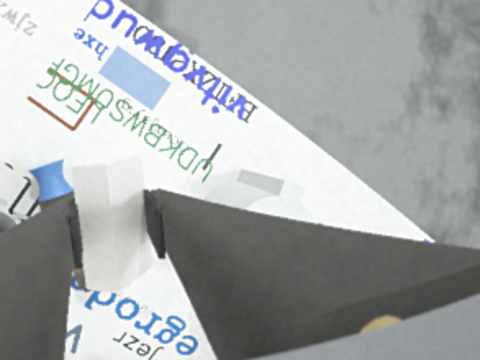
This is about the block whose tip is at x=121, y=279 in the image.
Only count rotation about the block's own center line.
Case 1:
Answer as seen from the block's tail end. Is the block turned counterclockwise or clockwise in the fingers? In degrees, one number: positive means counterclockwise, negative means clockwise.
-31.5
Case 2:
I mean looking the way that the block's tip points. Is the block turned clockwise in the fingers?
Yes
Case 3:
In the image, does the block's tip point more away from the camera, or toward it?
Away
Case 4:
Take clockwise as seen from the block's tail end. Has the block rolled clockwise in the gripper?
Yes
